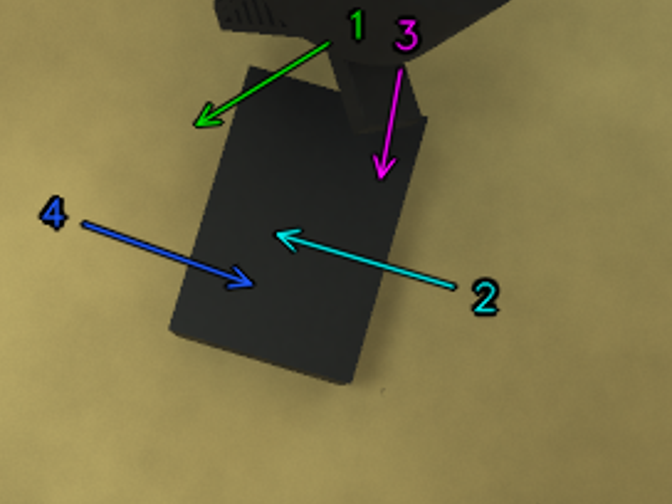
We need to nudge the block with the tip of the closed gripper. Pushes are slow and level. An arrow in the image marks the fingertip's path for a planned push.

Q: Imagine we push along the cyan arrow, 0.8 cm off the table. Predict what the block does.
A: It slides along with almost no turn.
